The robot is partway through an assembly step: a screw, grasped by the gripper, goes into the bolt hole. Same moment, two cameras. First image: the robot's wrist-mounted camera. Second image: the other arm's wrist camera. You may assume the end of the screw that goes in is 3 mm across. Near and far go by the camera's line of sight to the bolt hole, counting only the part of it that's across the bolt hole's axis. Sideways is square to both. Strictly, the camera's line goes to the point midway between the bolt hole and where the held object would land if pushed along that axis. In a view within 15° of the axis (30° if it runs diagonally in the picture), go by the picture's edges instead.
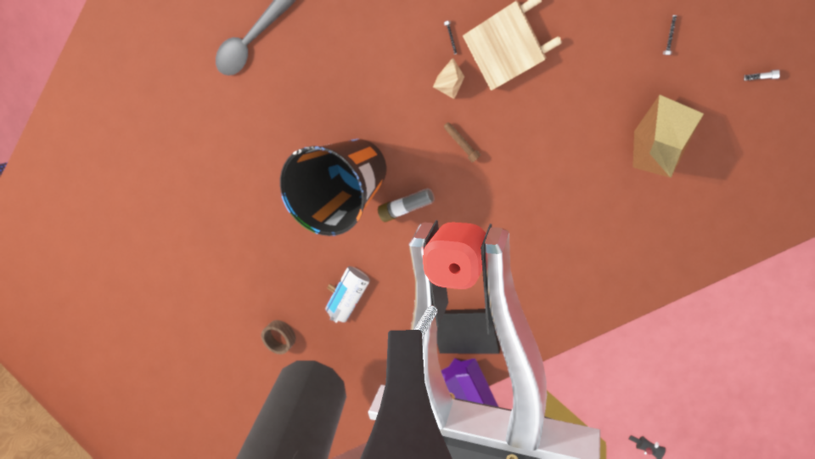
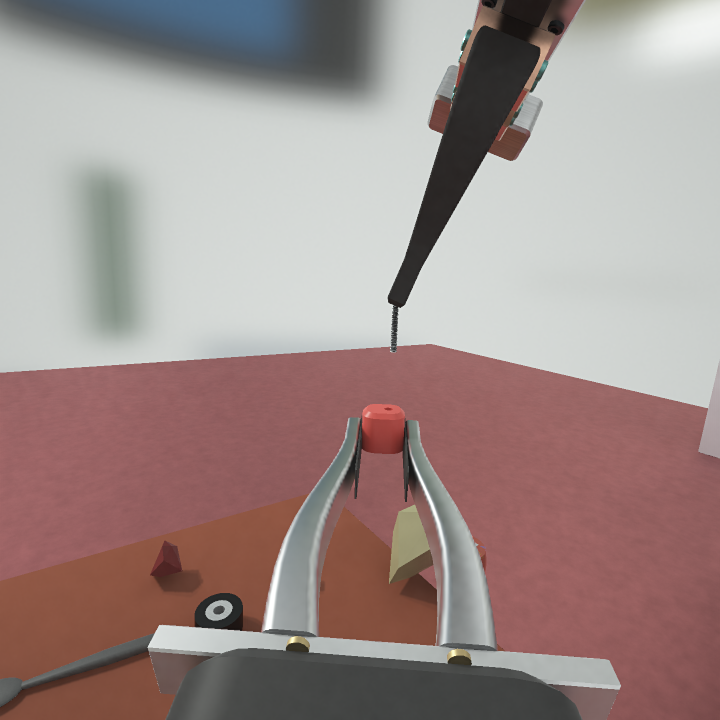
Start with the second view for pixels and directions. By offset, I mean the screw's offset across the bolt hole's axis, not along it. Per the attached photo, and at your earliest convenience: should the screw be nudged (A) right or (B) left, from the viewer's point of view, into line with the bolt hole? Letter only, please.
B

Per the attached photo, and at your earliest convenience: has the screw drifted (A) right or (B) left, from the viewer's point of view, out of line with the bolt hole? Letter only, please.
A

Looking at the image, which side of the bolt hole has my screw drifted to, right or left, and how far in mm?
Right, 1 mm
